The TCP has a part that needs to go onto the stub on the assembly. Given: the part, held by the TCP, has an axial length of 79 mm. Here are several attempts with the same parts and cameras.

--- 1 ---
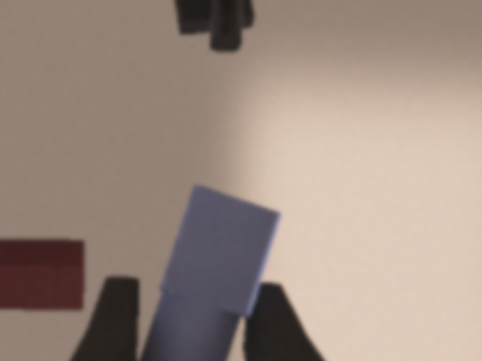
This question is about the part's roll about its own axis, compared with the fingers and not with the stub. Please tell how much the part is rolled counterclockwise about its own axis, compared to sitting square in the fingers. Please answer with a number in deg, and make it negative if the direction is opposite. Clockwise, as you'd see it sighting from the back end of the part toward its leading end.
1
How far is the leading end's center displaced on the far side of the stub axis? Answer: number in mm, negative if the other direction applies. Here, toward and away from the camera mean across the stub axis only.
-0.5
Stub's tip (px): [225, 43]
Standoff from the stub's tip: 29.8 mm

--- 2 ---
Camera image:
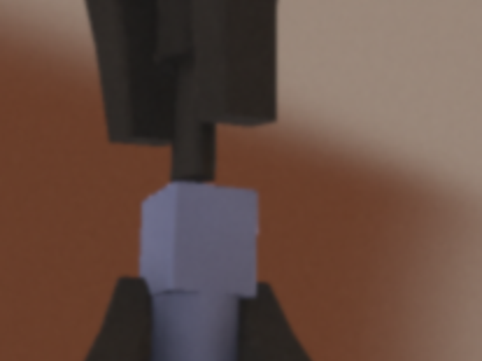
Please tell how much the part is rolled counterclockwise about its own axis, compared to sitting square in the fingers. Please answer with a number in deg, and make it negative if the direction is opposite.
-17
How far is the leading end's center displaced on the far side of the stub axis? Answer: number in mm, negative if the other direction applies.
1.9
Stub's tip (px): [192, 179]
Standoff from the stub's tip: 2.4 mm

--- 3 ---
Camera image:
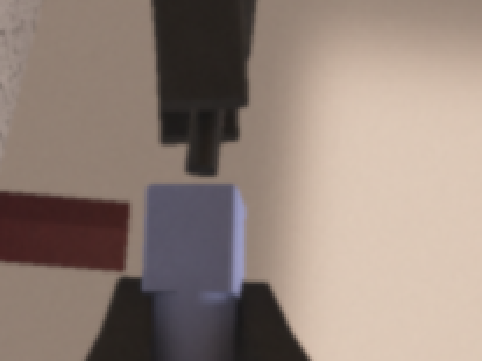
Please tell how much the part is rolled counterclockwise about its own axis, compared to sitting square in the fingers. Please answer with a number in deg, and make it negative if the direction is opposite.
12
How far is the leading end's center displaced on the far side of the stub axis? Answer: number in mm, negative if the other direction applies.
3.8
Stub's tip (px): [200, 171]
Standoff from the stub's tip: 3.6 mm

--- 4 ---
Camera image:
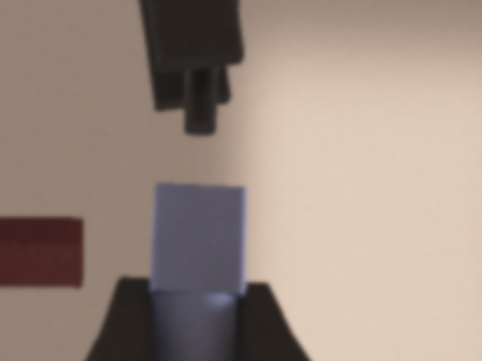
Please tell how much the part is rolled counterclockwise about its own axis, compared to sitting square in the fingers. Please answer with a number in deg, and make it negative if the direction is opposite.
0
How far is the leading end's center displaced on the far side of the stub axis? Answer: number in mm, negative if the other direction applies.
0.0
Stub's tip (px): [200, 129]
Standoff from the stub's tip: 12.0 mm

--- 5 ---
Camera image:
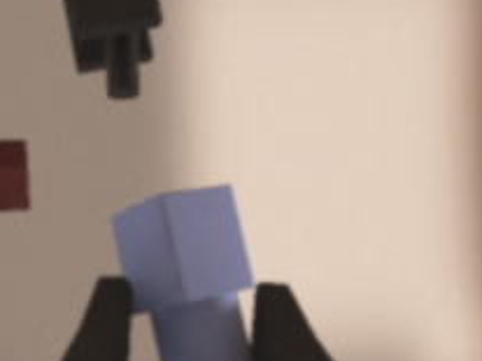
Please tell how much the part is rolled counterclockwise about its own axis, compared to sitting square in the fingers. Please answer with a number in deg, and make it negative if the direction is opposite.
-29
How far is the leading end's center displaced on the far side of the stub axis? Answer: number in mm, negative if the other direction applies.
-1.5
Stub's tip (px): [123, 94]
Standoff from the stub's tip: 19.1 mm

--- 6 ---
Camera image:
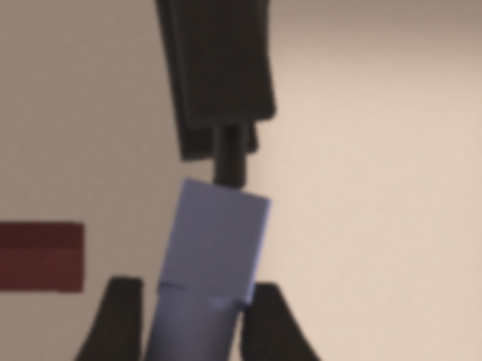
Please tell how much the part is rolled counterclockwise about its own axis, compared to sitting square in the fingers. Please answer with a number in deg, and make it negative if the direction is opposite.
0
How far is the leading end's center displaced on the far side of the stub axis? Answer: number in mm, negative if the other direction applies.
1.2
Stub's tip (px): [229, 185]
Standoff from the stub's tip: 2.3 mm

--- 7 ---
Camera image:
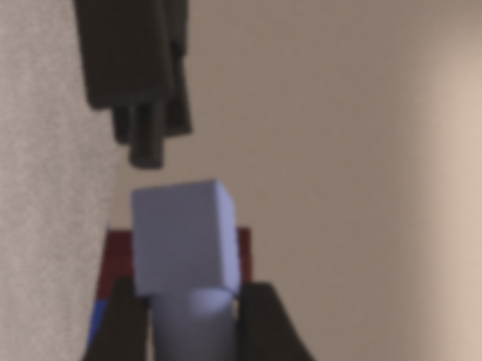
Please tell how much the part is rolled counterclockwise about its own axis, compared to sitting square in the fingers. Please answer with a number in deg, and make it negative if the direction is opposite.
14
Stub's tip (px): [146, 164]
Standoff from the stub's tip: 5.5 mm
